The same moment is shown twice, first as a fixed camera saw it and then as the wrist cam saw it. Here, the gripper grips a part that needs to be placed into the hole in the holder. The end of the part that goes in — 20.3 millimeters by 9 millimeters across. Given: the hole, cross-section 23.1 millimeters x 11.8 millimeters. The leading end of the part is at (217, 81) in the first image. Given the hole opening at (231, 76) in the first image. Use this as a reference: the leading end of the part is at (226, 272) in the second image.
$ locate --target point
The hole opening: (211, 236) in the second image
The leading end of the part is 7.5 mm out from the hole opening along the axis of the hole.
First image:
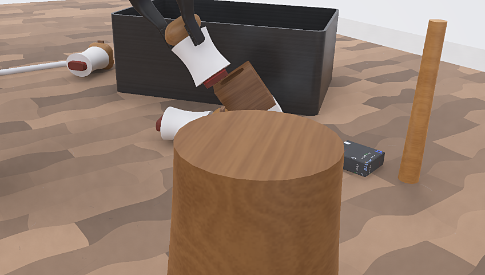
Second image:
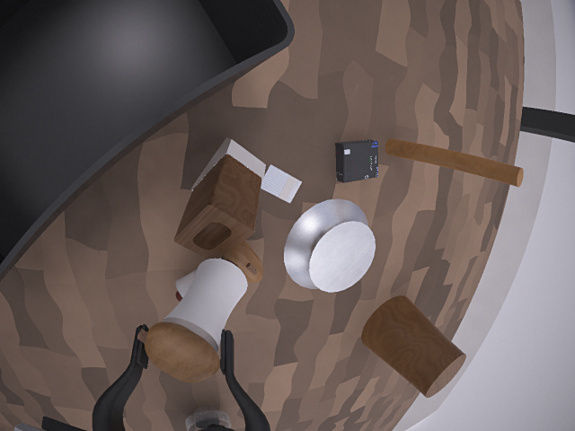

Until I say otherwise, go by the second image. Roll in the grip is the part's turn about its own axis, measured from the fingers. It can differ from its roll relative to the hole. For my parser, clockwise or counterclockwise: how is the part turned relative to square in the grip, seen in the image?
clockwise
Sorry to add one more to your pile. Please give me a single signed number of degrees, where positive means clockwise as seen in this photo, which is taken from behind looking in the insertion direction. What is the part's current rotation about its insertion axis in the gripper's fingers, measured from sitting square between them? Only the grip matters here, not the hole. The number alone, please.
28.1
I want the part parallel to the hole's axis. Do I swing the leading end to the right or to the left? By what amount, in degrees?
left, 15.7 degrees
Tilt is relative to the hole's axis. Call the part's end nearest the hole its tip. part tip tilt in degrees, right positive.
15.7
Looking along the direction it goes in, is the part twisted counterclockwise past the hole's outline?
Yes.
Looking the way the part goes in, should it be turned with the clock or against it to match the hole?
With it
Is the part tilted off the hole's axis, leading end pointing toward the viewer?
no
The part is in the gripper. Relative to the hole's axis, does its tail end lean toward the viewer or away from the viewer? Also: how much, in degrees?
toward, 7.3 degrees
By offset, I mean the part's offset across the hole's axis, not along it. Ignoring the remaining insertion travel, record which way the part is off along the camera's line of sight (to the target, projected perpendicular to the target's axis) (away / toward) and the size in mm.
Away, 15.7 mm
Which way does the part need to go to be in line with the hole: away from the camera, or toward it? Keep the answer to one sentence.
It needs to go toward the camera.
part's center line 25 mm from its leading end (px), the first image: (199, 55)
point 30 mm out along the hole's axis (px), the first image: (210, 46)
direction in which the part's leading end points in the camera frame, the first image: [0.56, 0.82, 0.10]
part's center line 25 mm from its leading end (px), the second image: (204, 310)
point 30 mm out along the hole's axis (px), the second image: (197, 294)
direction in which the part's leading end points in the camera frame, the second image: [0.24, -0.55, 0.80]
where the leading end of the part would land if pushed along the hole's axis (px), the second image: (228, 259)
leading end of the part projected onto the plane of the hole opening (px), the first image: (223, 89)
